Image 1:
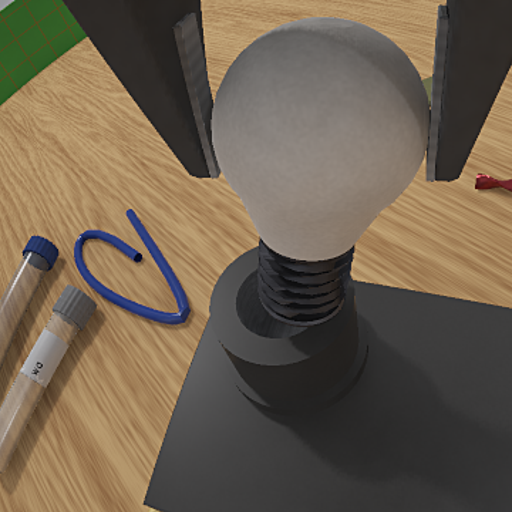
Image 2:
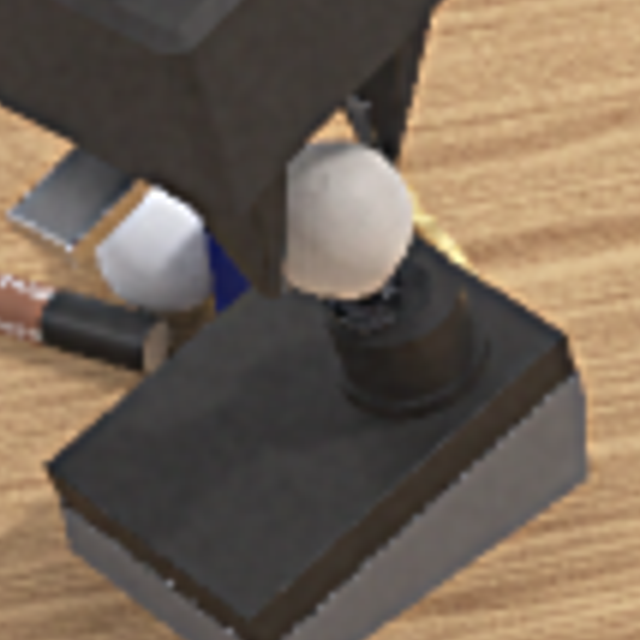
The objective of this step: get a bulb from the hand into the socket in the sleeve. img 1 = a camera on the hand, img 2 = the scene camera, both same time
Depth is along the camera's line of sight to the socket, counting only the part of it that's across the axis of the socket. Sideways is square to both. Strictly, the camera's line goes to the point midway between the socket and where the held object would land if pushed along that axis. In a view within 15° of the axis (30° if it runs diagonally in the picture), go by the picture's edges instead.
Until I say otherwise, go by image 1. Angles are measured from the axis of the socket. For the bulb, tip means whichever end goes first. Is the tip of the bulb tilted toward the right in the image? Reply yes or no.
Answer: no

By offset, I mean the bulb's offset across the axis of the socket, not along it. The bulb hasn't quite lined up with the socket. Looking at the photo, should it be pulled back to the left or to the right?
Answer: It should be pulled back to the left.

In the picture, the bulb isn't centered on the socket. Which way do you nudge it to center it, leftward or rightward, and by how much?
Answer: Leftward, 4.1 mm

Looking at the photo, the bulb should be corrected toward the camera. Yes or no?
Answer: No

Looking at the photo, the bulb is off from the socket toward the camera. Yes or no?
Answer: Yes

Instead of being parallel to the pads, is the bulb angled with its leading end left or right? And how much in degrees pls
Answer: Left, 10 degrees

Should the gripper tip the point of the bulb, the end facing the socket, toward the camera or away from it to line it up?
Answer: Away from it
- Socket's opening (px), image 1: [280, 297]
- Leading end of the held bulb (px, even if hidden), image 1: [301, 295]
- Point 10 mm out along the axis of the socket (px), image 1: [271, 267]
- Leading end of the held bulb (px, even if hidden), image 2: [367, 297]
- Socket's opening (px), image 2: [389, 292]
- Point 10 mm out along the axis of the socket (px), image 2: [379, 261]
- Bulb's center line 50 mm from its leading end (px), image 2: [320, 185]
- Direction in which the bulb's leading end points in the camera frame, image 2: [0.05, 0.38, 0.93]
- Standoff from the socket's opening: 3.0 mm
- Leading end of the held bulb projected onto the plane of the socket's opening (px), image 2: [370, 306]
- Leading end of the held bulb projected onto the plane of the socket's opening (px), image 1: [303, 303]
